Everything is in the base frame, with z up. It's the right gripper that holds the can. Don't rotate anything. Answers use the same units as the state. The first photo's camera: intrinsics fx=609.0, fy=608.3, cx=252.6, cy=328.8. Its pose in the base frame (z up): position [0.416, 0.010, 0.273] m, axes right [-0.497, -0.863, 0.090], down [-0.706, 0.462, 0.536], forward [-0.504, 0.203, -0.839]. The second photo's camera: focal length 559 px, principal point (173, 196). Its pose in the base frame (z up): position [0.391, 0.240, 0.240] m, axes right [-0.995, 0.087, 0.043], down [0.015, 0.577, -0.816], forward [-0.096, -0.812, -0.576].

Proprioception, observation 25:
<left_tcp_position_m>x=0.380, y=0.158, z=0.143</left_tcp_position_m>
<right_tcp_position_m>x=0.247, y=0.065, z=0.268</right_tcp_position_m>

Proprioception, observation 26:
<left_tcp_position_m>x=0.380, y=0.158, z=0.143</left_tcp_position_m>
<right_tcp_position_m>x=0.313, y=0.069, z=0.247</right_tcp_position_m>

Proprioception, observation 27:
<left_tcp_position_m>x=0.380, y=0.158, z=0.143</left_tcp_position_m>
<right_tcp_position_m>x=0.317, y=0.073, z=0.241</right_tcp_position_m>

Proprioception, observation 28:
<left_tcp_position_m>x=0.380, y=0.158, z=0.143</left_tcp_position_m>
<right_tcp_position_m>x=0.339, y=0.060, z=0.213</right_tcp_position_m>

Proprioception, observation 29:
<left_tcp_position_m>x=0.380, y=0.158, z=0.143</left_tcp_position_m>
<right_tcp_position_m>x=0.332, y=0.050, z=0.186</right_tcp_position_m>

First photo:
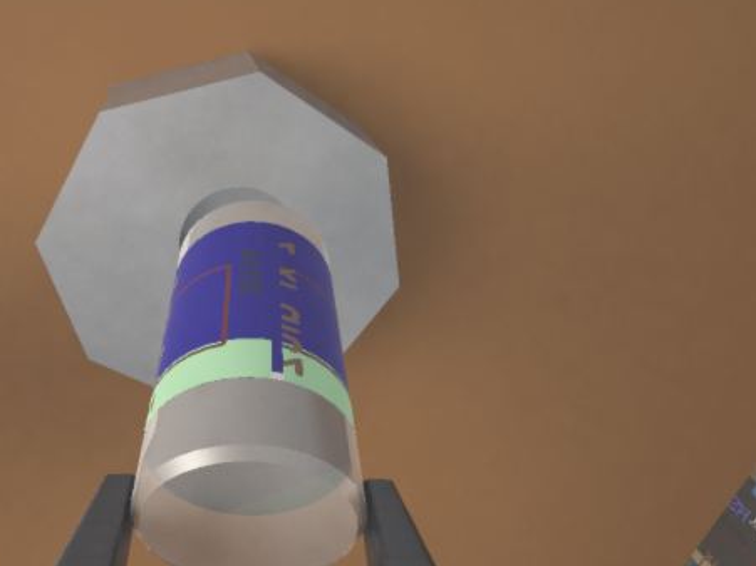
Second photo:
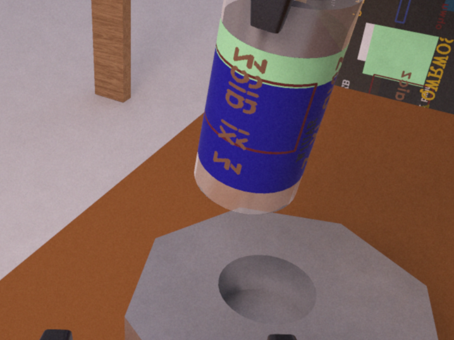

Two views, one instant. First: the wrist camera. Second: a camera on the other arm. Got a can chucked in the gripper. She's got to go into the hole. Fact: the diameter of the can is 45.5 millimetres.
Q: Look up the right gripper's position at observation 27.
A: x=0.317, y=0.073, z=0.241
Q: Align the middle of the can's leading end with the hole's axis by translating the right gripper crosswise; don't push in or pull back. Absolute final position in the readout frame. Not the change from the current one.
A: x=0.316, y=0.060, z=0.186
